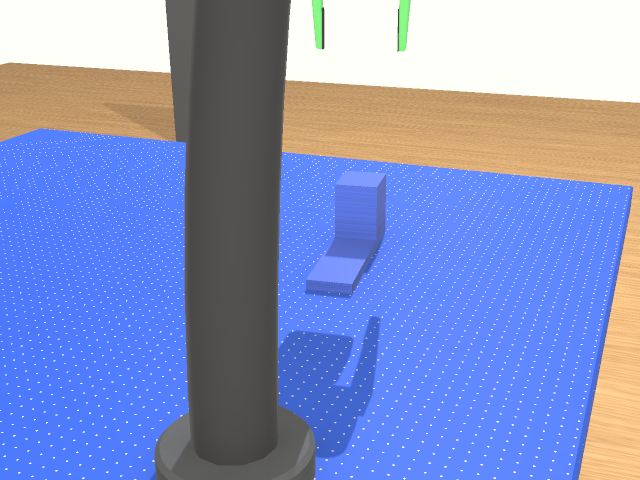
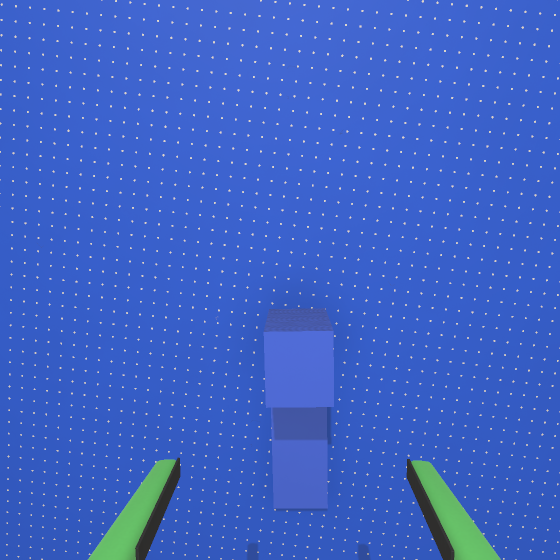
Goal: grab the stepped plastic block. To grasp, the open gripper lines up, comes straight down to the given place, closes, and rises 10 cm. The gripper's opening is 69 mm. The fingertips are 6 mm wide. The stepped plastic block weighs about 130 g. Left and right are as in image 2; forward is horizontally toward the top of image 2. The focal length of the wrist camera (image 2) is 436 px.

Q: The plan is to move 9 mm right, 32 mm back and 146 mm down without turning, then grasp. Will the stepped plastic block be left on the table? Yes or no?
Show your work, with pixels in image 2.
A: Open fingertips: (251, 384) and (358, 384)
Their height above the table: 34 mm
Way in: clear.
The fingers overlap it by 28 mm from their tips.
Width at the pads: 39 mm
Once gripped, the pads press on it head-on.
Weight: about 130 g
Center of mass: (298, 377), 4 mm horizontally from the middle of where it's gripped
The pads can hold that.
Answer: No

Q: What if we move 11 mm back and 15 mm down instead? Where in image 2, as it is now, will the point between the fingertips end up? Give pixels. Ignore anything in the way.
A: (292, 472)

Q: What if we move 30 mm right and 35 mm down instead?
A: (370, 416)

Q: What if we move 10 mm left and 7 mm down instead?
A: (262, 454)

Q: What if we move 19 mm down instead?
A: (292, 436)

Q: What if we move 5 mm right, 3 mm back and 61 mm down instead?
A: (304, 395)

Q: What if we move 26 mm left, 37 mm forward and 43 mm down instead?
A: (227, 316)

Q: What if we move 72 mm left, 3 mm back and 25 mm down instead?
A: (95, 431)
